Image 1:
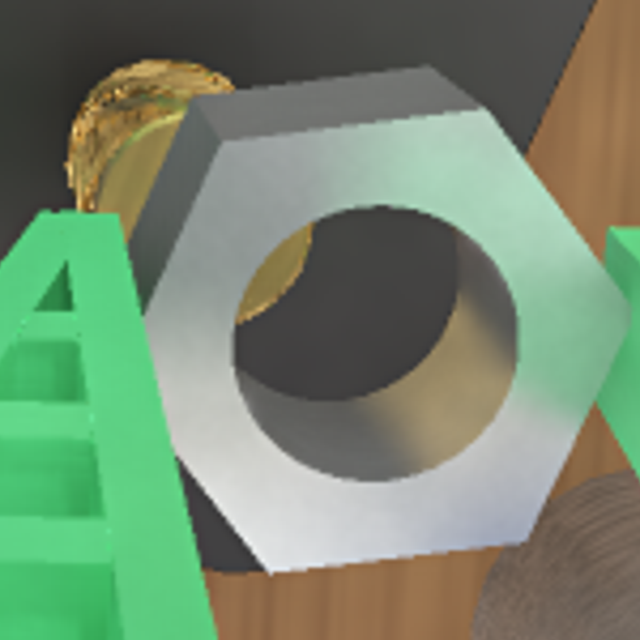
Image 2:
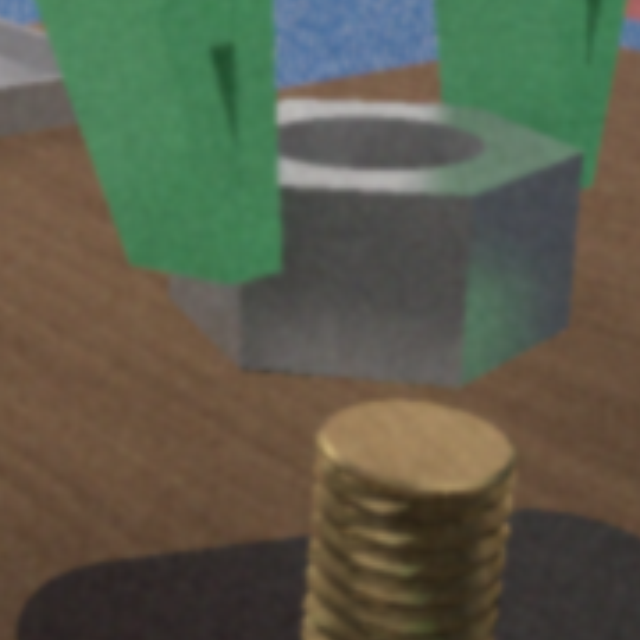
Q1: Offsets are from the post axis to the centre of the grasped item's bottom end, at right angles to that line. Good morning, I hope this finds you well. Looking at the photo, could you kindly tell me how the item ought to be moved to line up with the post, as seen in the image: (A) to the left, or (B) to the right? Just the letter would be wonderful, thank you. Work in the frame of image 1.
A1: A
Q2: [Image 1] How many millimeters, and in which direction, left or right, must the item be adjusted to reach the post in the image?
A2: 6.6 mm, left
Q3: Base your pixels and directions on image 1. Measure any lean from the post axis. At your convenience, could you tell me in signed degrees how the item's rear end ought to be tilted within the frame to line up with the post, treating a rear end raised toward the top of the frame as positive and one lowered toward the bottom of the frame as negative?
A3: +3°
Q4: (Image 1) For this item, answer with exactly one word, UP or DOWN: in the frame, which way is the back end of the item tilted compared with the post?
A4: DOWN
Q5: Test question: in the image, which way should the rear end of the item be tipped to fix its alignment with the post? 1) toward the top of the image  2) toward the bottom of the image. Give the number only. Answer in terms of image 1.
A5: 1
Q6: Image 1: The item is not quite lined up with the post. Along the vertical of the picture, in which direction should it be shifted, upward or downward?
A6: Upward
